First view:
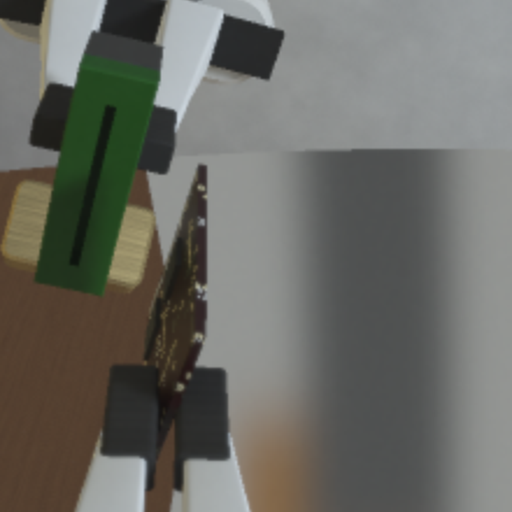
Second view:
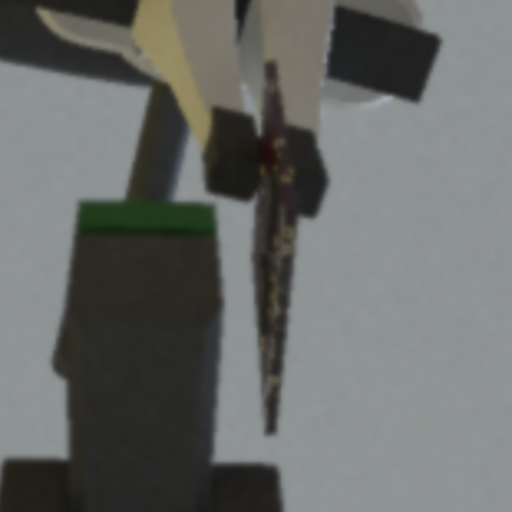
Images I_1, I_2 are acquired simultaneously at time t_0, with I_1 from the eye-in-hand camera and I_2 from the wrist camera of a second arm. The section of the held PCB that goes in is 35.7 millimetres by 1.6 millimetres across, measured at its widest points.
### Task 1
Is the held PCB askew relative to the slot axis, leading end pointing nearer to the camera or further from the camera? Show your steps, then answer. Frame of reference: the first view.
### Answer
If it were straight, the held PCB would be seen about 31° from end-on
It's seen about 36° from end-on
Its rear end leans 36 - 31 = 5° further from the camera, so its leading end points nearer to the camera
So: Nearer
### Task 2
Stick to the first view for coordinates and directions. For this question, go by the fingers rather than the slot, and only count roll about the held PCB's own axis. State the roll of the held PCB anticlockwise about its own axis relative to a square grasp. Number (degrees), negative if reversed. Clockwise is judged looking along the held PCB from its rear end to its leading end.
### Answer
-13
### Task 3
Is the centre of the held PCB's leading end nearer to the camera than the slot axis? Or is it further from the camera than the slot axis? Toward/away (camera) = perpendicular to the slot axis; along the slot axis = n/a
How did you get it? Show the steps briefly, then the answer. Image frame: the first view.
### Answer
Leading end at [176, 243], slot at [91, 189]
Gap along the axis ≈ 11.3 mm
Pushed straight in, it lands at [177, 214]
Its miss has a component of 14.4 px further from the camera
Scale that way ≈ 4.49 px/mm
Offset = 14.4 / 4.49 = 3.2 mm
So: Further
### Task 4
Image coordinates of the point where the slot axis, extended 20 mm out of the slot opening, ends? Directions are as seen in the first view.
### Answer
[79, 241]
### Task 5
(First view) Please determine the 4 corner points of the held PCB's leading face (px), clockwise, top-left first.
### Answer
[198, 162], [207, 165], [156, 314], [148, 312]
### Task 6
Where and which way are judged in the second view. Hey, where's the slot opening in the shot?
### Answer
[142, 384]
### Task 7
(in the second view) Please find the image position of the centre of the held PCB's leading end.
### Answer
[281, 331]
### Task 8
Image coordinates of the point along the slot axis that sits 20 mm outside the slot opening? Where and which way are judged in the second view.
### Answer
[144, 301]
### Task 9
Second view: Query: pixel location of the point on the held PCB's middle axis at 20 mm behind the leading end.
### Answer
[272, 247]
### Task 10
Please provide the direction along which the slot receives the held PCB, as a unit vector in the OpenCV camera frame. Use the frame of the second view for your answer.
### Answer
[-0.01, 0.67, -0.75]
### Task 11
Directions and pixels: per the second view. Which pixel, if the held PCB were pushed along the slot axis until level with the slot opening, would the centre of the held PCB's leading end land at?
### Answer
[288, 380]
